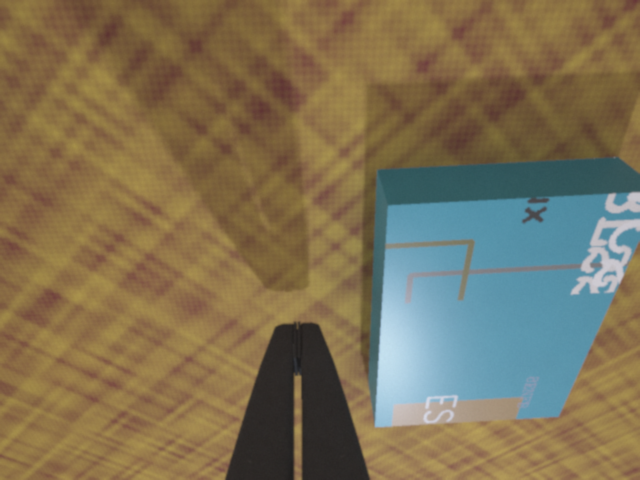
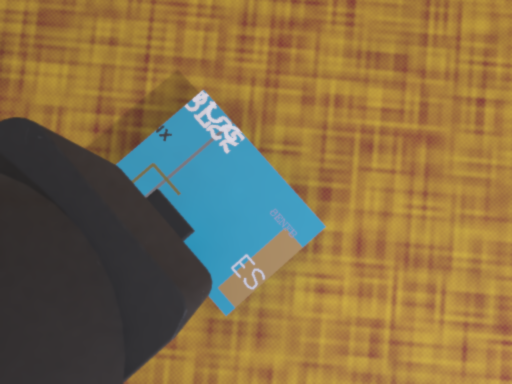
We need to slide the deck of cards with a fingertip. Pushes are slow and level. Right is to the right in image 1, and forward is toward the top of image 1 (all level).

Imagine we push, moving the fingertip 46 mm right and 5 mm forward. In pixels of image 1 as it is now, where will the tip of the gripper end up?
(445, 315)

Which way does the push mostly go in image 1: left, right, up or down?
right

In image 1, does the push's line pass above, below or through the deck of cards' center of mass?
Through it

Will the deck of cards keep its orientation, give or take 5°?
Yes.

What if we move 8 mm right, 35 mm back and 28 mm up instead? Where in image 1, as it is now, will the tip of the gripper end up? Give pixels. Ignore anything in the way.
(328, 477)

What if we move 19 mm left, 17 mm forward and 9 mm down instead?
(232, 273)

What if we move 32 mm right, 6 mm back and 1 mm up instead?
(396, 343)
